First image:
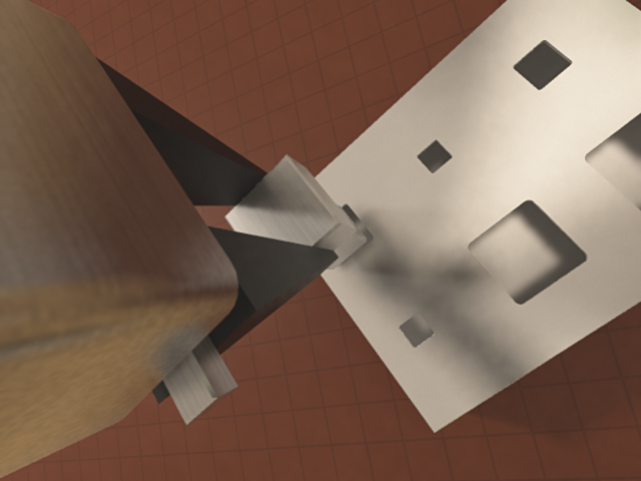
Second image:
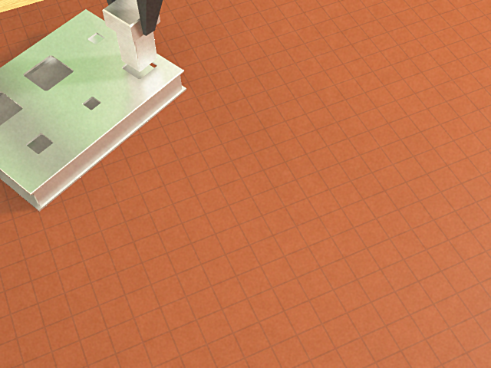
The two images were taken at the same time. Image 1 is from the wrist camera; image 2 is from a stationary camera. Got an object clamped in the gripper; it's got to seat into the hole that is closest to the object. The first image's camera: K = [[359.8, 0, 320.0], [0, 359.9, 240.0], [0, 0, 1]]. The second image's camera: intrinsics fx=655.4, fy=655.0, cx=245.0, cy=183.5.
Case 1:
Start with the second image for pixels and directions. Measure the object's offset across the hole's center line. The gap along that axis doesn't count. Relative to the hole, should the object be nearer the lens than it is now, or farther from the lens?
Nearer

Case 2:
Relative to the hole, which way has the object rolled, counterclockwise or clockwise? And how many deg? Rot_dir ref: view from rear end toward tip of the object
1° counterclockwise

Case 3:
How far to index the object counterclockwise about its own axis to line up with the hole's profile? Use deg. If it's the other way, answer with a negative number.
-1
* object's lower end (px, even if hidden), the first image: (336, 237)
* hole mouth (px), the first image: (342, 235)
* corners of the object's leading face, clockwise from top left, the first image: (309, 235), (339, 208), (365, 239), (333, 267)
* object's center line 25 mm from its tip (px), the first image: (318, 232)
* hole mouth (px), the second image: (139, 66)
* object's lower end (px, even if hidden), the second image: (139, 59)
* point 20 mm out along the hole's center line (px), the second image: (136, 50)
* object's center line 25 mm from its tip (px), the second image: (136, 40)
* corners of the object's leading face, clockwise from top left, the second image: (123, 61), (139, 48), (156, 58), (139, 71)
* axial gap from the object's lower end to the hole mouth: 0.63 cm
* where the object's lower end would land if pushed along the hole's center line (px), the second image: (140, 64)
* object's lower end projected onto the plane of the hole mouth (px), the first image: (340, 238)
